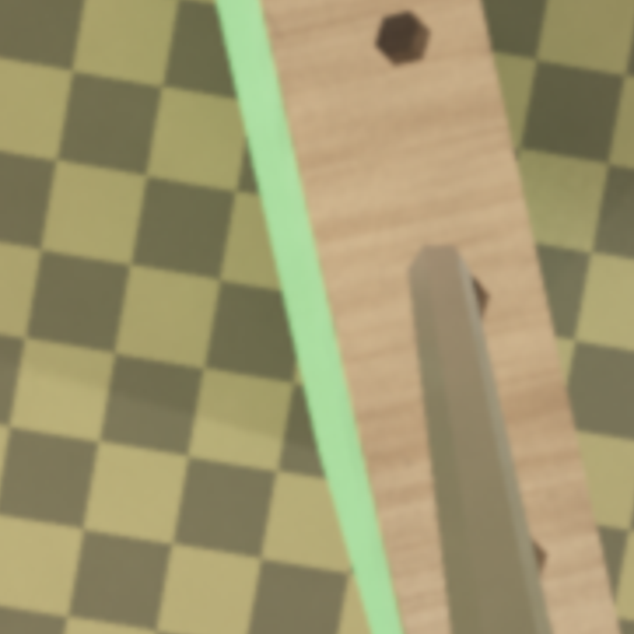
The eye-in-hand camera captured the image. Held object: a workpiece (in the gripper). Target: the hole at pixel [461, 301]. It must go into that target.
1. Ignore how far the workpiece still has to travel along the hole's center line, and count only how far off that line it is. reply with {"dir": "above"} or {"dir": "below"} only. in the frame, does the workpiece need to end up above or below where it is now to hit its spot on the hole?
{"dir": "below"}
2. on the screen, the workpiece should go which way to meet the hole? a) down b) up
a
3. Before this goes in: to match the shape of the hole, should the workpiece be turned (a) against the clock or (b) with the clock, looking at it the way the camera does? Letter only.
a
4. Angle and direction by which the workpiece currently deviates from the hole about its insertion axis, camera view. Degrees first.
12° clockwise
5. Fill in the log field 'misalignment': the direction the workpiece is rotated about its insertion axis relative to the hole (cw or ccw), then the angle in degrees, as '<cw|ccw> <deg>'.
cw 12
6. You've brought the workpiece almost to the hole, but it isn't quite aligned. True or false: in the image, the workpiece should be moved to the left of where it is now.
False
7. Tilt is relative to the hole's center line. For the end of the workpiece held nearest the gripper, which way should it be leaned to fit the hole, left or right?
right
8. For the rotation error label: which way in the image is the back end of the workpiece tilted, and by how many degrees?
Left, 8°
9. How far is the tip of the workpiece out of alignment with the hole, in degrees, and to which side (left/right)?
8 degrees, right
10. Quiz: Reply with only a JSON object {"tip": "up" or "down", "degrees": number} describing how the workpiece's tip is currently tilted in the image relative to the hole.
{"tip": "up", "degrees": 5}
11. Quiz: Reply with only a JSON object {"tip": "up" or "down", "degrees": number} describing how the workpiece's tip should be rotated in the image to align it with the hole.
{"tip": "down", "degrees": 5}
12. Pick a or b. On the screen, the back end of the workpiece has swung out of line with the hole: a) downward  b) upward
a
